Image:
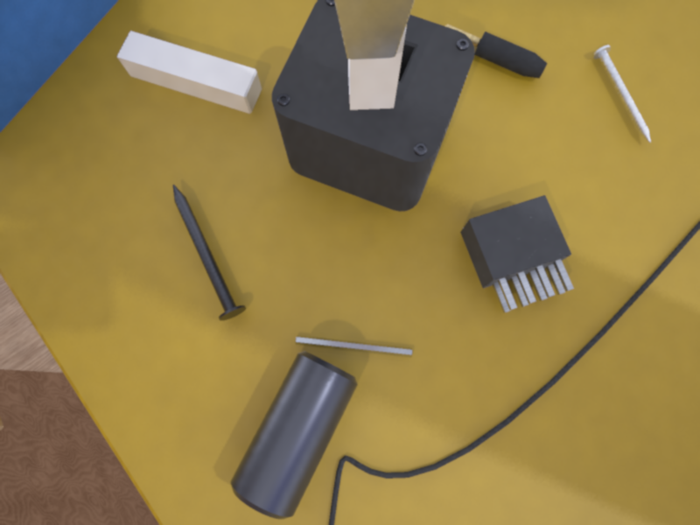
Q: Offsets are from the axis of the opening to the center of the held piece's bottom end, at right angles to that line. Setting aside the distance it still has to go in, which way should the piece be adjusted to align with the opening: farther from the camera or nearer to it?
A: Farther

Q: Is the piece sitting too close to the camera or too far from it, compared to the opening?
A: Too close

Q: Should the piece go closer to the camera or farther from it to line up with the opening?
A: Farther

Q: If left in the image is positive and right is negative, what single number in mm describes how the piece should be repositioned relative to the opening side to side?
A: -5.0 mm

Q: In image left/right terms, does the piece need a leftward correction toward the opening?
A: No

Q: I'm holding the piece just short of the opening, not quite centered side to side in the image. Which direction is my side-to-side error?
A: Leftward.

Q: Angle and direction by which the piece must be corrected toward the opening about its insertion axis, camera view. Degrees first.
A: 24° clockwise
